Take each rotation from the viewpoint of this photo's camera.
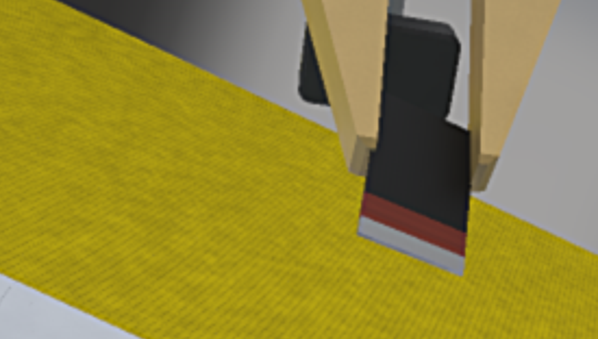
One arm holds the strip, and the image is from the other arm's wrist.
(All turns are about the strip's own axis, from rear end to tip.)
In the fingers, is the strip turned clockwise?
Yes
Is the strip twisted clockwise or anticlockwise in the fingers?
Clockwise
